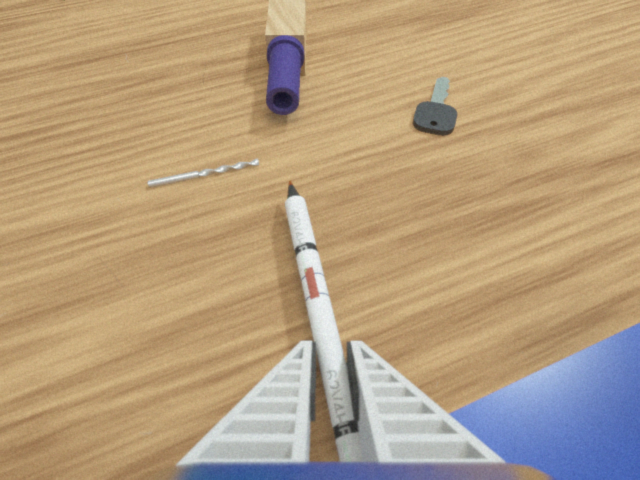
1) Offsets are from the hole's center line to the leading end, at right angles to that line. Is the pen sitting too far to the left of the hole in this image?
No
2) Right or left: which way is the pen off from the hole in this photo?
It's off to the right.
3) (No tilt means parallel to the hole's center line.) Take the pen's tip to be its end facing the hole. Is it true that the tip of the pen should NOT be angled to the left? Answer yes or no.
yes
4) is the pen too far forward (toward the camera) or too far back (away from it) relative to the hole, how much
too far back, 3.4 mm
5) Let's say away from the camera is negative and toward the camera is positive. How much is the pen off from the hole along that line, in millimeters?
-3.4 mm
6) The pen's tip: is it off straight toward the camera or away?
Away, by 3°.
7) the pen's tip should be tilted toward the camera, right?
yes
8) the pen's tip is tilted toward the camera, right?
no
